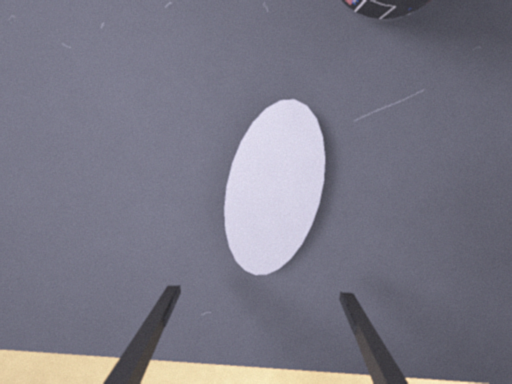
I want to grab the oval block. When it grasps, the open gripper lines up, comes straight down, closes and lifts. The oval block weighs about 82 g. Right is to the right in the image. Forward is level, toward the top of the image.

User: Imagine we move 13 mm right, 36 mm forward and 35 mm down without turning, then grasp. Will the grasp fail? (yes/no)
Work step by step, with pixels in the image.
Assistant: Open fingertips: (213, 204) and (350, 209)
Their height above the table: 15 mm
Way in: clear.
The fingers overlap it by 3 mm from their tips.
Width at the pads: 56 mm
Once gripped, the pads press on it about 5° from head-on.
Weight: about 82 g
Center of mass: (272, 191), 8 mm horizontally from the middle of where it's gripped
The pads can hold that.
Answer: no

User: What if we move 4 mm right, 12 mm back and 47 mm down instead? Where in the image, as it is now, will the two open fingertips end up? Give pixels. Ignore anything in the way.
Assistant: (206, 262) and (325, 266)

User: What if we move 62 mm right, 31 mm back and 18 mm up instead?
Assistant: (299, 366) and (470, 374)

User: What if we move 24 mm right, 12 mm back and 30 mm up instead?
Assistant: (218, 354) and (411, 362)
